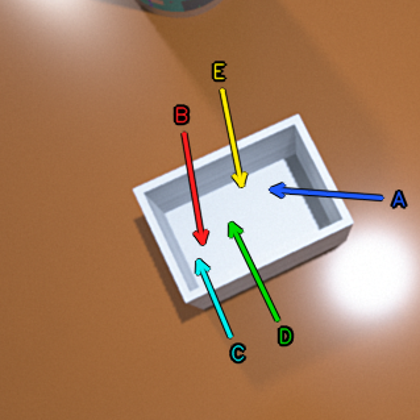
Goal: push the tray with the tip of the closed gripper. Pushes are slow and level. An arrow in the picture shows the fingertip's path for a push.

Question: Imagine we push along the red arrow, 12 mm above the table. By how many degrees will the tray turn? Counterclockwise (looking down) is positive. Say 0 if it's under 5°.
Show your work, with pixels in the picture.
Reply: The push goes from (184, 133) to (202, 242).
In the picture, it goes mostly down.
The center of mass is at (249, 219).
The push's line passes left of the center of mass.
Pushing down, left of the center of mass, turns it counterclockwise.
Answer: 48
